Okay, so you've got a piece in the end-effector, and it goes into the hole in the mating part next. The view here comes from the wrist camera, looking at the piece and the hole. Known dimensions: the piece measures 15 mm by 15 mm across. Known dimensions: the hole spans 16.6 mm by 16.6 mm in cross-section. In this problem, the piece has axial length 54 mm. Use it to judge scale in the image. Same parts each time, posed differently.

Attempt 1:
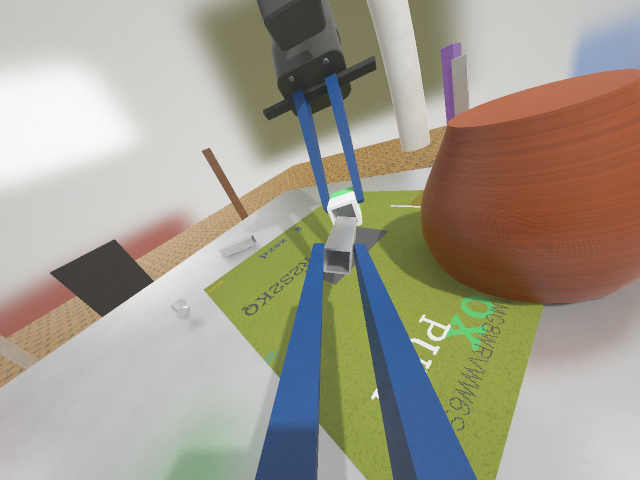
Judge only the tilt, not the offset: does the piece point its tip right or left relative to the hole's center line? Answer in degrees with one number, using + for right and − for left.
4.1

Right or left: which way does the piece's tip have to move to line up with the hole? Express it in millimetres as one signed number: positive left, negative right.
1.6

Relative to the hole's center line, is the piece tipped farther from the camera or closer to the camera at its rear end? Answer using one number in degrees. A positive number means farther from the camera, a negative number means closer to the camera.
-3.8

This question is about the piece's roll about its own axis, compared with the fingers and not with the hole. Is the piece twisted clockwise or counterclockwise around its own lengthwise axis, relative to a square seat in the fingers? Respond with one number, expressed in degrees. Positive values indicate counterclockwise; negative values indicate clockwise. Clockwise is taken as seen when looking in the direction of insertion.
-0.4
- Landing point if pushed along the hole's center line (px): (346, 220)
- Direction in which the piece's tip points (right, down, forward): [0.19, -0.40, 0.90]

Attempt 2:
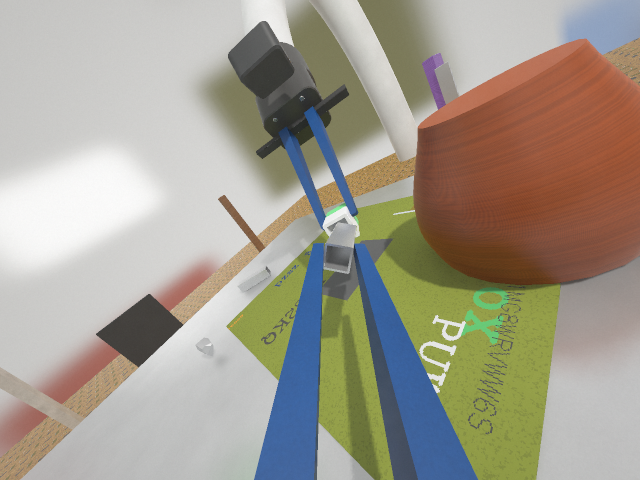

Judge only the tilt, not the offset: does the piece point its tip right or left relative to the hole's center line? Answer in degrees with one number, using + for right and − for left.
3.8

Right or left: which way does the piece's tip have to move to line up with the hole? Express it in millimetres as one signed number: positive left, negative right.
3.8

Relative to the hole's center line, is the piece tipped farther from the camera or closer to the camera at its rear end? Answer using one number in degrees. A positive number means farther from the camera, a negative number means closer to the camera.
-6.6

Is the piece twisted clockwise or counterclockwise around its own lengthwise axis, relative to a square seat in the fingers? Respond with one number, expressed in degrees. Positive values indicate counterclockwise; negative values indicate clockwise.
-7.2
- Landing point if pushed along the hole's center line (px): (345, 228)
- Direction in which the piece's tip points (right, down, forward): [0.19, -0.27, 0.94]
